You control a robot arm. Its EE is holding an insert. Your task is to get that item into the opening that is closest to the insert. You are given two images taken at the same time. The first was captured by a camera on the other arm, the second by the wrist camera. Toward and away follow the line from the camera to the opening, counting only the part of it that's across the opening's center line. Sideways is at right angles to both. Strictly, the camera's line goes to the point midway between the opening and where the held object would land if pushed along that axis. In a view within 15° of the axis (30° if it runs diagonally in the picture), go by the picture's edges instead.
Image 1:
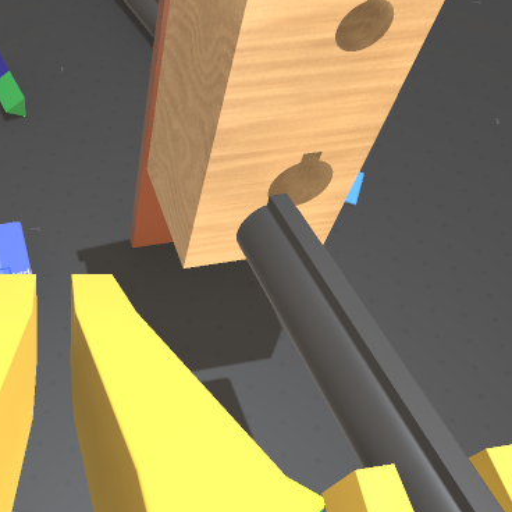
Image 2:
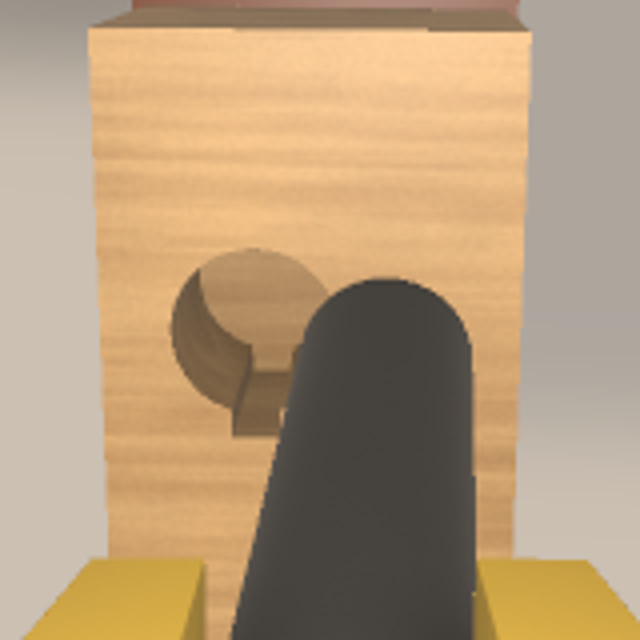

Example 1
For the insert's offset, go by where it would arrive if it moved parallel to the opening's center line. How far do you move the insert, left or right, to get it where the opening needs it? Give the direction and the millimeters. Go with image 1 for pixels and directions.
14 mm right
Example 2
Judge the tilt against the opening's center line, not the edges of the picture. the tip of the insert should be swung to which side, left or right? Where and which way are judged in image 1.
right
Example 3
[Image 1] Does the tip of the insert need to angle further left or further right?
Further right
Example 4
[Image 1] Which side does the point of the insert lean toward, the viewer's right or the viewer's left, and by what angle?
The viewer's left, 4.5°
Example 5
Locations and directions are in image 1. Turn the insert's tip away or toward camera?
toward
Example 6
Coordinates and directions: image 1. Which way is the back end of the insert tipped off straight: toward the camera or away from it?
The back end is tipped toward the camera.
